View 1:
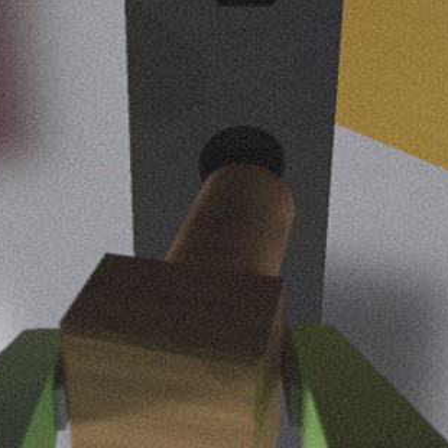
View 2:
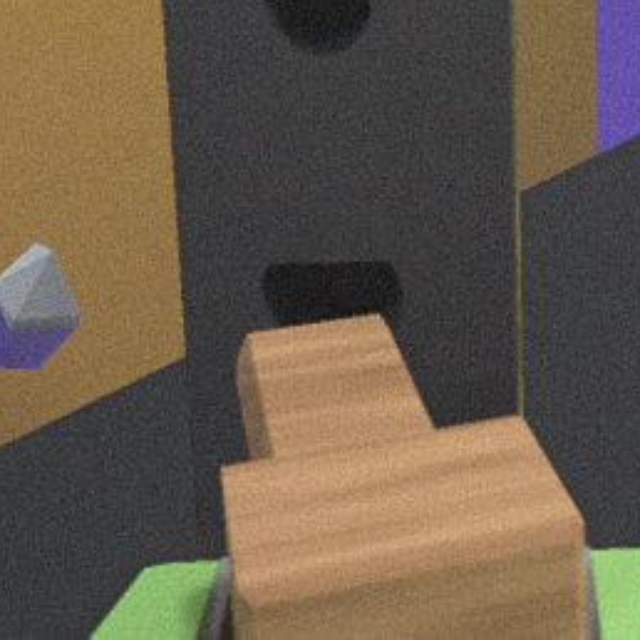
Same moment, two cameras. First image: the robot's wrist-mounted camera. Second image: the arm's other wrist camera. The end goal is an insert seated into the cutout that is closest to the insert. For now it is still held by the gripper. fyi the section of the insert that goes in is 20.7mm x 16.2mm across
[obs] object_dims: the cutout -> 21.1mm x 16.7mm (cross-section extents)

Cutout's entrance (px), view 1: [242, 165]
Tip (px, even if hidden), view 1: [247, 204]
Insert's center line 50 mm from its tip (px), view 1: [186, 359]
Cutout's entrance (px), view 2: [330, 302]
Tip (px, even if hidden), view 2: [315, 363]
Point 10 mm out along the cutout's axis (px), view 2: [322, 334]
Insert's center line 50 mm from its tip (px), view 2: [392, 608]
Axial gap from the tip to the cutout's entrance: 18.3 mm
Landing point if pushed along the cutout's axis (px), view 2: [331, 302]
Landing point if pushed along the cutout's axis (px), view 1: [241, 165]
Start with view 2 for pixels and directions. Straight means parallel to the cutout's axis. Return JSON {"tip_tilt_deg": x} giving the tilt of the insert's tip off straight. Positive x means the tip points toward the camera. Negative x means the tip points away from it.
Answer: {"tip_tilt_deg": -4}
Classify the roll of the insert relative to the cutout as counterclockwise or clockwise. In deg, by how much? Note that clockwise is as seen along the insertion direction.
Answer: Counterclockwise, 1°
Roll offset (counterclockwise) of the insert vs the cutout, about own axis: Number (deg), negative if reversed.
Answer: 1
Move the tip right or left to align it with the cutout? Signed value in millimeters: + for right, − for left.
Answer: -0.1
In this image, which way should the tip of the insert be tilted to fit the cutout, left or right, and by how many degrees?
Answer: Right, 15 degrees
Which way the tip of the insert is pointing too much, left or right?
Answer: It points too much to the left.
